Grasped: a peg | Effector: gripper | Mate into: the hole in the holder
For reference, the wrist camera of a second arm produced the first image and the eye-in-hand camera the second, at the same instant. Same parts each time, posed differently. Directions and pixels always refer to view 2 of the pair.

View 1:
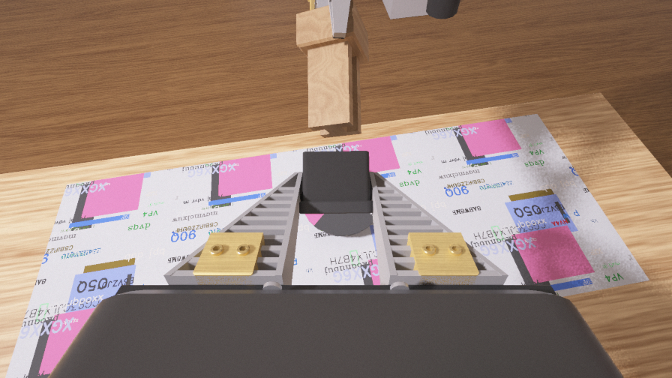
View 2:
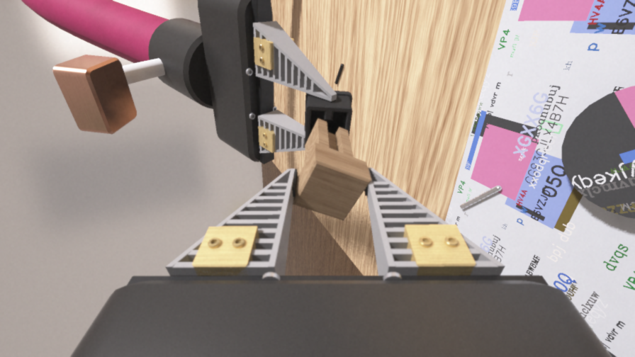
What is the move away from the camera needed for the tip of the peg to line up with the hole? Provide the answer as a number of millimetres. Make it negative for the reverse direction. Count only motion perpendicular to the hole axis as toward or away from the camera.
-0.3
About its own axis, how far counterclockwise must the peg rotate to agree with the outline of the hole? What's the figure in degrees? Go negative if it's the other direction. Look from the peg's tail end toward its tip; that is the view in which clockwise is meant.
20.8
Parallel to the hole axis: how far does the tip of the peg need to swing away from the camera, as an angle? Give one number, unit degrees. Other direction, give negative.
0.2
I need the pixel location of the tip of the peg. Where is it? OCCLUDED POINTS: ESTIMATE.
(326, 137)
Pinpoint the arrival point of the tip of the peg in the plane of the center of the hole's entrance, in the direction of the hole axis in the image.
(326, 129)

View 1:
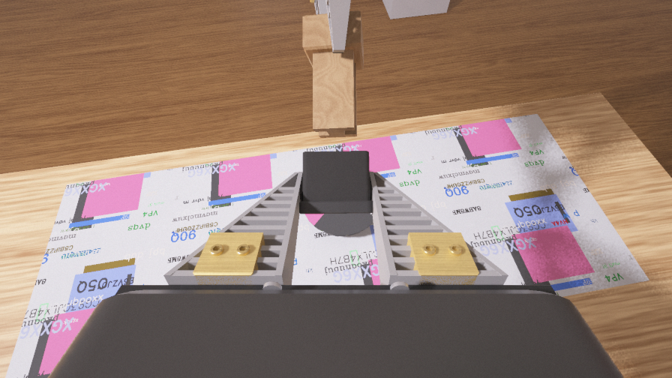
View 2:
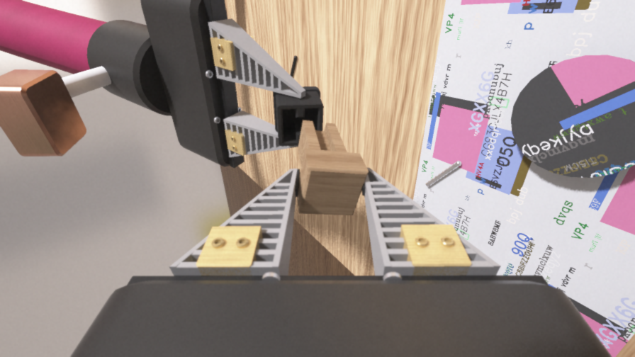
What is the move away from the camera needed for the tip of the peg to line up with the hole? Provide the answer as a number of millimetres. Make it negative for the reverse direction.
-2.6
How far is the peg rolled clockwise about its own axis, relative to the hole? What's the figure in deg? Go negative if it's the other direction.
9.0
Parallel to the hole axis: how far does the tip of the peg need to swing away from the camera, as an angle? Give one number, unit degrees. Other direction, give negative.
0.4
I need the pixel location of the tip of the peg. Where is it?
(316, 136)
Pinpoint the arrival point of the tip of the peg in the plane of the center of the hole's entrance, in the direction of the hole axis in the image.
(313, 126)

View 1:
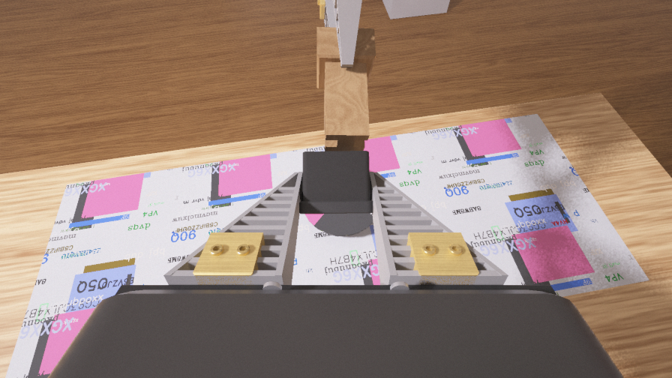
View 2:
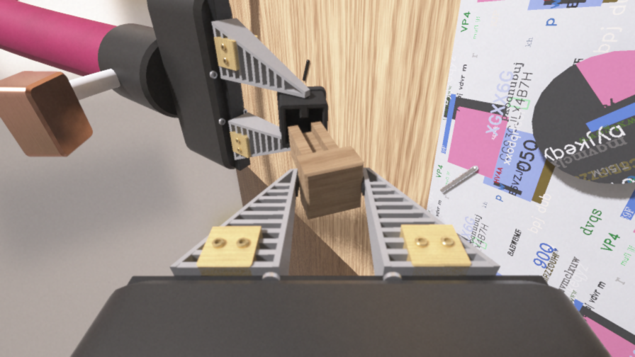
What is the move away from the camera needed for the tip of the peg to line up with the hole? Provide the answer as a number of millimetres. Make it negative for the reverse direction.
-4.9
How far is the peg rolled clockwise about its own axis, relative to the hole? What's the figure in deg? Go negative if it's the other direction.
-2.7
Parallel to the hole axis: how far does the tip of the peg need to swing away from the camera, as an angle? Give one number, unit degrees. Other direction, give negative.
1.4
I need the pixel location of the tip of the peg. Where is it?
(305, 138)
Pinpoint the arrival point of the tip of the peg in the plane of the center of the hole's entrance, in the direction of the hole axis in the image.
(304, 134)

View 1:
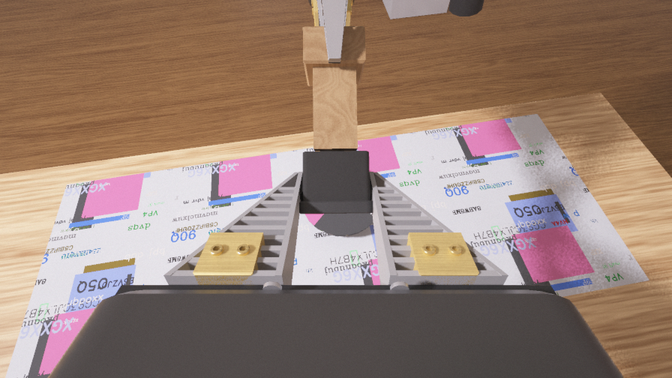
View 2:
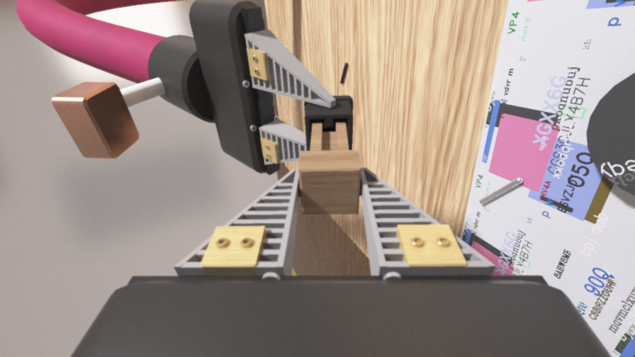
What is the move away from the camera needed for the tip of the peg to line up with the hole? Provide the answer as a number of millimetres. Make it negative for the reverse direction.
0.0
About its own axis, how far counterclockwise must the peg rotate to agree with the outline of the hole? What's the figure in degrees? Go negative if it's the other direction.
0.0
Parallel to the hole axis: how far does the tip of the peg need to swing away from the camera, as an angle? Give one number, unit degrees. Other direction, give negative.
0.0
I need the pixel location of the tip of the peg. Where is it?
(329, 137)
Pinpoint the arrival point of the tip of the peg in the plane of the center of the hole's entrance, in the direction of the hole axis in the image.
(329, 136)
